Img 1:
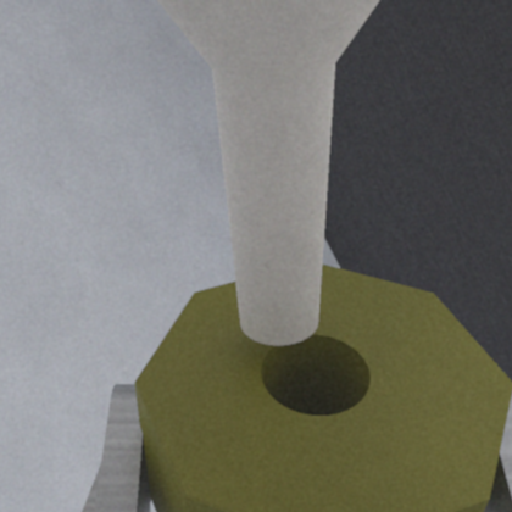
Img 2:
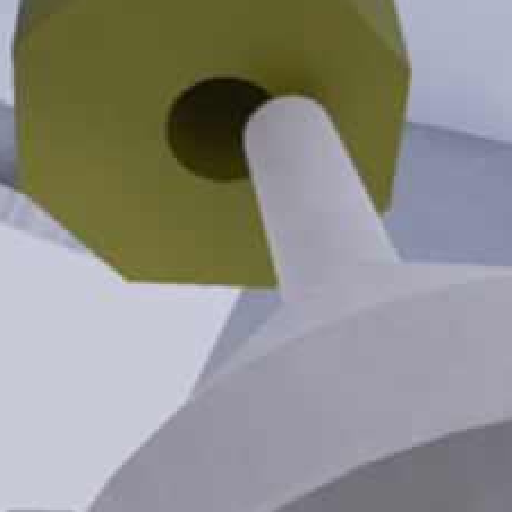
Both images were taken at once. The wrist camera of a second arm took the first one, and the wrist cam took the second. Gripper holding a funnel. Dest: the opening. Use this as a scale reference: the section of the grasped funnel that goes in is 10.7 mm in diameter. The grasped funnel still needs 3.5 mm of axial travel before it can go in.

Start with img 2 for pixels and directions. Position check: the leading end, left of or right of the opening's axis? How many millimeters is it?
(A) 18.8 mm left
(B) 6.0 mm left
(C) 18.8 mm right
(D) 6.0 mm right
D
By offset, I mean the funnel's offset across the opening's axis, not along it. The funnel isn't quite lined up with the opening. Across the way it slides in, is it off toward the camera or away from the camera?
toward
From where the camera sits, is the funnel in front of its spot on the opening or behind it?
in front
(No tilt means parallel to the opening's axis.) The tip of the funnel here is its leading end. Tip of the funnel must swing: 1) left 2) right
2
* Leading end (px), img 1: [279, 320]
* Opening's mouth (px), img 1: [315, 373]
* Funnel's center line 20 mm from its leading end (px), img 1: [275, 151]
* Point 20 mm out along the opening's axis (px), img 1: [335, 225]
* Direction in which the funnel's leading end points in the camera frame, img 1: [0.07, 0.77, 0.64]
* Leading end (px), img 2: [288, 136]
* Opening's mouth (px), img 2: [226, 130]
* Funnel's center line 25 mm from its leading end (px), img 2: [344, 288]
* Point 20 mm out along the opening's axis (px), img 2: [231, 248]
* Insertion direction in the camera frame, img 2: [-0.08, -0.68, 0.73]
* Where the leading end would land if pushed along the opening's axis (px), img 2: [286, 117]
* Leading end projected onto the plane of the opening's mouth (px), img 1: [277, 342]
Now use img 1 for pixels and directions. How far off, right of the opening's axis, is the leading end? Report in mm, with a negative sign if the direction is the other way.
-4.5
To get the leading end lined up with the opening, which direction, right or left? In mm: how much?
4.5 mm right
